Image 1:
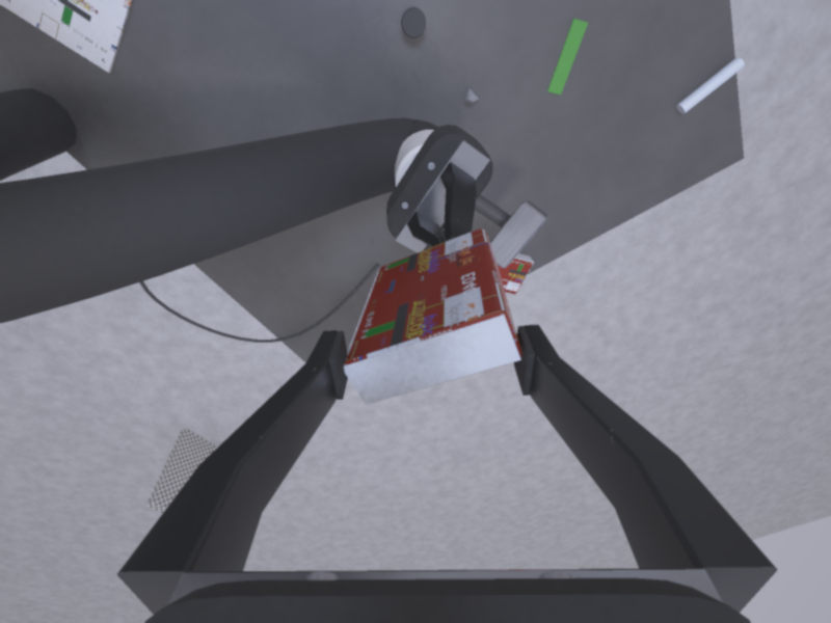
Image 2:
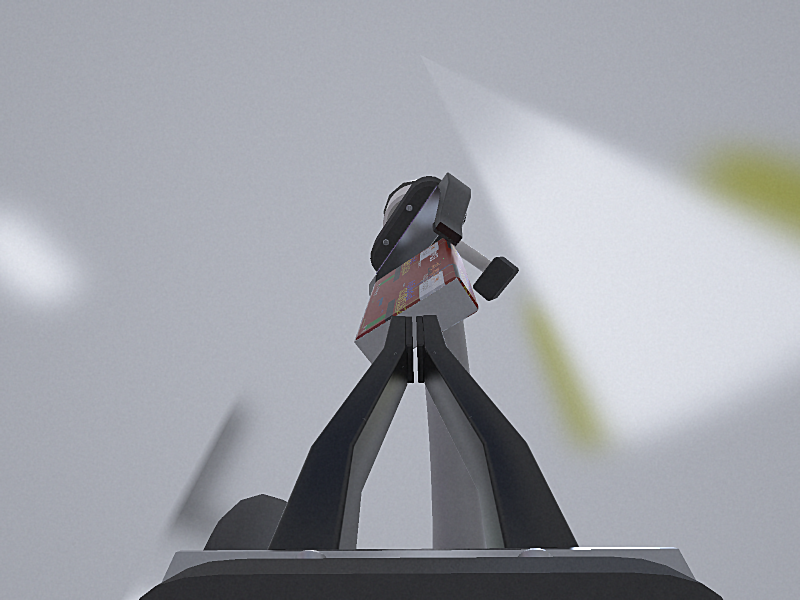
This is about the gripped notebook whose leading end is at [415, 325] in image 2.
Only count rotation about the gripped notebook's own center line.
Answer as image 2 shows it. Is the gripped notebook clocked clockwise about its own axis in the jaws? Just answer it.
Yes
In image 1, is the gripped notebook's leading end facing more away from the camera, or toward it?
Away
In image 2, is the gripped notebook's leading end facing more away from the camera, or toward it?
Toward
